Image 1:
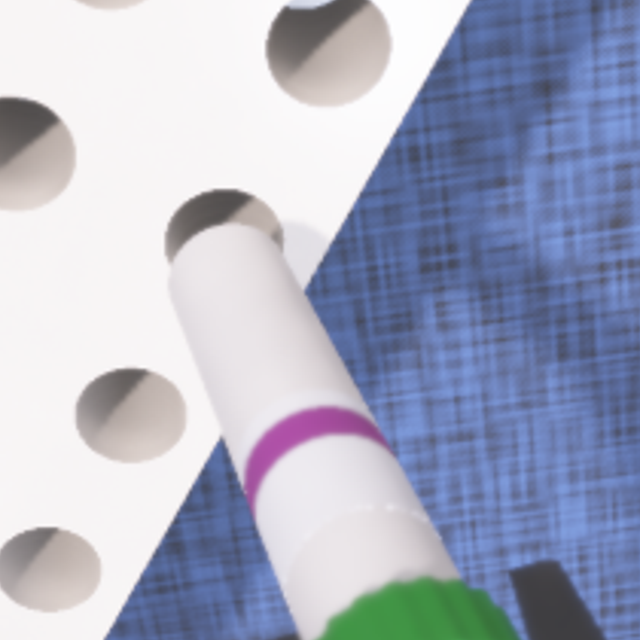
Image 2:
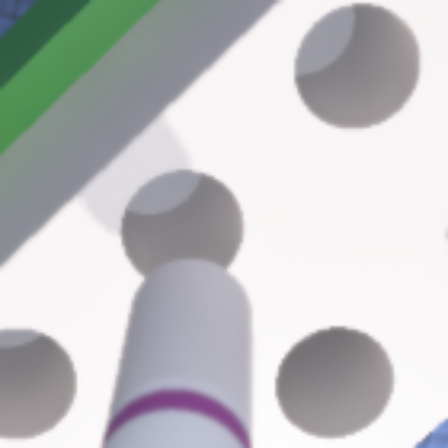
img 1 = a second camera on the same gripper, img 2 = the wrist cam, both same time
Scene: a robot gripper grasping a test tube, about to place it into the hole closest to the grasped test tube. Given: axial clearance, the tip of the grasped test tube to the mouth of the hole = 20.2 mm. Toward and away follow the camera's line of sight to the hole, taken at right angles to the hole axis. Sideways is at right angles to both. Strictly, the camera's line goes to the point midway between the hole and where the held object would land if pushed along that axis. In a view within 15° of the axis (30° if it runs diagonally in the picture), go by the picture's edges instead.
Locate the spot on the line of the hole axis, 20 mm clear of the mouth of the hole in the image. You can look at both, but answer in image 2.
[203, 273]
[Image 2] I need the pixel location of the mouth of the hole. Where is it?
[182, 230]
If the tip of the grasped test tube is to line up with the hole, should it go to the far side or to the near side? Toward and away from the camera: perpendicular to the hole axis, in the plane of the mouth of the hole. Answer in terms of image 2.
Near side
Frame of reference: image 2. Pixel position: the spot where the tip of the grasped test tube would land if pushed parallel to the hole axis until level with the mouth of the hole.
[171, 268]
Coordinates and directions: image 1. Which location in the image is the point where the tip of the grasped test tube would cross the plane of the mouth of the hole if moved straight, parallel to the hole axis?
[220, 207]
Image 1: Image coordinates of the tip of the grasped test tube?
[226, 277]
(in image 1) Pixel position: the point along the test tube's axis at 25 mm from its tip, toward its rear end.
[269, 370]
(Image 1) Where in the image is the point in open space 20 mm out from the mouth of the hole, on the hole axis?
[230, 314]
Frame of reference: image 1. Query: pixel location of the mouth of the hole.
[224, 243]
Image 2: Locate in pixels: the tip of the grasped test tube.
[191, 315]
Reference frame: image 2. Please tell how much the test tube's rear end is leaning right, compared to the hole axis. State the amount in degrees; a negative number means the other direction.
-8
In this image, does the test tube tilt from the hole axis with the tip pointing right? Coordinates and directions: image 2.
Yes
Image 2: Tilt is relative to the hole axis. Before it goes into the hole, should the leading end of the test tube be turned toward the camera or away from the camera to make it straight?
toward
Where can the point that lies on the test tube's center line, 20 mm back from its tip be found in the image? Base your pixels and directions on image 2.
[185, 369]
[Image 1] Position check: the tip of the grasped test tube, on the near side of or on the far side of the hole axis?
Near side
